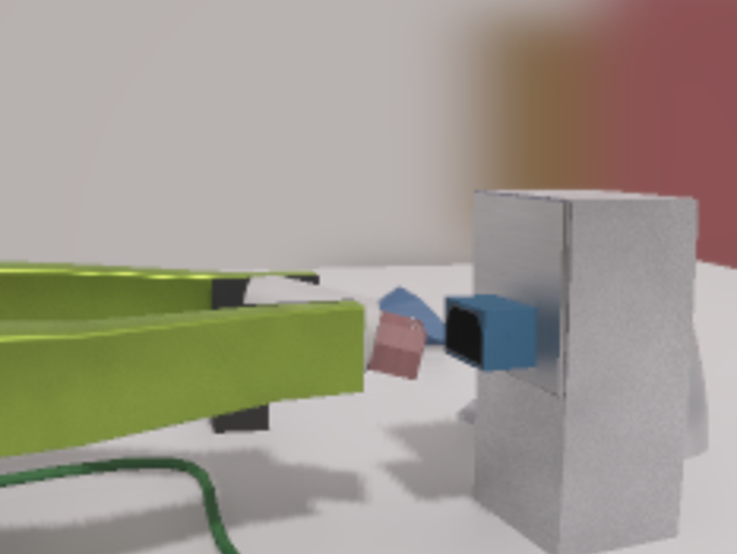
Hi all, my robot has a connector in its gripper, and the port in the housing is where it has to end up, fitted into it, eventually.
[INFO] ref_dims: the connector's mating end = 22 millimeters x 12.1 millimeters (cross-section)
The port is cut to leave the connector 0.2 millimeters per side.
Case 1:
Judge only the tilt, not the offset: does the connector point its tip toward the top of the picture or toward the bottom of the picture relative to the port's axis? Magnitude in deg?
Down, 17 degrees

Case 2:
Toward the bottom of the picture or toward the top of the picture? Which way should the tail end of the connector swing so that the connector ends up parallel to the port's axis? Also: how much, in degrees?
Down, 17 degrees

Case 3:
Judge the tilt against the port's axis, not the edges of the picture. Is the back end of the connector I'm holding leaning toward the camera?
No.

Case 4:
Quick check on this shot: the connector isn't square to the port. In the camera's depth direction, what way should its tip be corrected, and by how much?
Away from the camera, 14°

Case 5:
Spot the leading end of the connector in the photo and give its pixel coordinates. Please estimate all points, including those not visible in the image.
(418, 348)

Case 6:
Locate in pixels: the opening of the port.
(463, 332)

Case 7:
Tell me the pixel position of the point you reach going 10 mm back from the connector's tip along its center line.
(381, 339)

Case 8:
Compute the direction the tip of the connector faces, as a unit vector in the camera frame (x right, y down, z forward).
[0.97, 0.23, 0.11]

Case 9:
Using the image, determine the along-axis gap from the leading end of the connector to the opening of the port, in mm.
10.9 mm

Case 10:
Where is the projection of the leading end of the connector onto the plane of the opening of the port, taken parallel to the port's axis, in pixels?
(456, 345)
